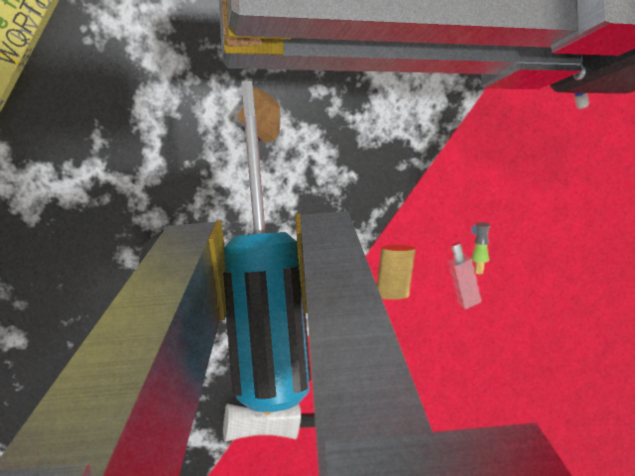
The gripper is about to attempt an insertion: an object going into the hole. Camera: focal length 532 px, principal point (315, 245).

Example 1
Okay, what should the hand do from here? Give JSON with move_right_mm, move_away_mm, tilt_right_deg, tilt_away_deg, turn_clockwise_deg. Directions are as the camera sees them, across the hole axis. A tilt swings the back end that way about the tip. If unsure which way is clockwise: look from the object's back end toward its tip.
{"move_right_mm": 0.0, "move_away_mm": 0.0, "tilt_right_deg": 0, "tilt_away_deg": 0, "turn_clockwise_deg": 0}
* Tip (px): (247, 81)
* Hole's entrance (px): (243, 39)
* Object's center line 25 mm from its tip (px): (254, 169)
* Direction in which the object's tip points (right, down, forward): [-0.08, -1.00, -0.02]
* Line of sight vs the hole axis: 70°
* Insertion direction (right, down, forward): [-0.08, -1.00, -0.02]
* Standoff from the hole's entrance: 12.0 mm
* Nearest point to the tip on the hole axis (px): (247, 81)
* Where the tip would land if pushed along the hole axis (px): (243, 39)
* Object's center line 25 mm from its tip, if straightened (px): (254, 169)
